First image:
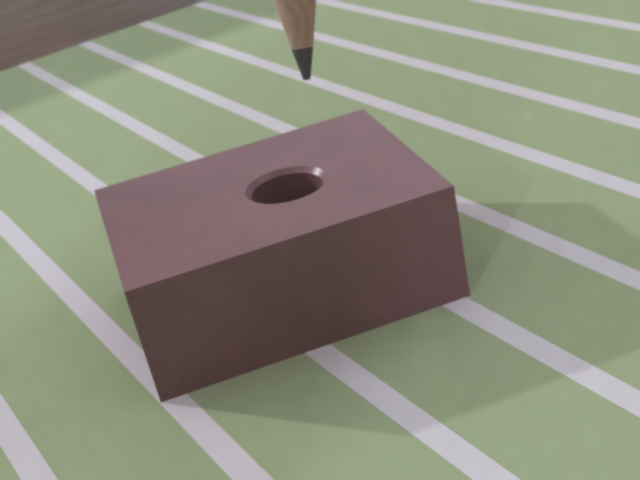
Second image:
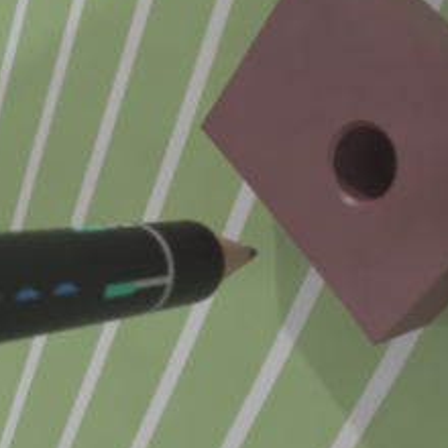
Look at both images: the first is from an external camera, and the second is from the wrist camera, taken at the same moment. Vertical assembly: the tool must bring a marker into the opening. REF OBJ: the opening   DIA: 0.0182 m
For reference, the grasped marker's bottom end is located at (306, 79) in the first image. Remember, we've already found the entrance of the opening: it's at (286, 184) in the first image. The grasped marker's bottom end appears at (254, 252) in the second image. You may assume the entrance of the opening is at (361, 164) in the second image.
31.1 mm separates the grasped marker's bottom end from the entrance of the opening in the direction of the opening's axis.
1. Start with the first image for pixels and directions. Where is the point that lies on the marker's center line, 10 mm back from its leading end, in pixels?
(300, 33)
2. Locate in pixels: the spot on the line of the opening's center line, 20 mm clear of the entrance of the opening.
(268, 109)
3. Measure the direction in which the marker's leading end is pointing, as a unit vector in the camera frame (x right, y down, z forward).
[0.14, 0.95, 0.28]
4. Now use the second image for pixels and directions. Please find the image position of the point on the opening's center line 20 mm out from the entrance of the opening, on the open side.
(314, 166)
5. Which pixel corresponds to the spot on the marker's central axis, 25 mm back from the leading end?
(196, 261)
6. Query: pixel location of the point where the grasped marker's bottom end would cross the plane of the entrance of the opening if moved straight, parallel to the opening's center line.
(332, 239)
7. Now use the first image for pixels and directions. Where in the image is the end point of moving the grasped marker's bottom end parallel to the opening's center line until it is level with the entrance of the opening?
(333, 205)
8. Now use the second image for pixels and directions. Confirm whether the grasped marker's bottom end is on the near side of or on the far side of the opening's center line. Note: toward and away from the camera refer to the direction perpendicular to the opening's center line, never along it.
far side
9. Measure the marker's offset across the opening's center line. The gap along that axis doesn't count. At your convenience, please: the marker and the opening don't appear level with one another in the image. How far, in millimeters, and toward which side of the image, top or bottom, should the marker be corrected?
Toward the top, 17.0 mm
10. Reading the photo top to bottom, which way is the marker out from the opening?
Toward the bottom
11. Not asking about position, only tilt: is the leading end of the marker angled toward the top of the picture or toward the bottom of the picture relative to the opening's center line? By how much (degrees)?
down, 2 degrees
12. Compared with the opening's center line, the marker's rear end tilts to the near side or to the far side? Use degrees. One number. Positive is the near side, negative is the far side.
+12
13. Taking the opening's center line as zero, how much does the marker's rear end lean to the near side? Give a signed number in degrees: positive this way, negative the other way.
+12
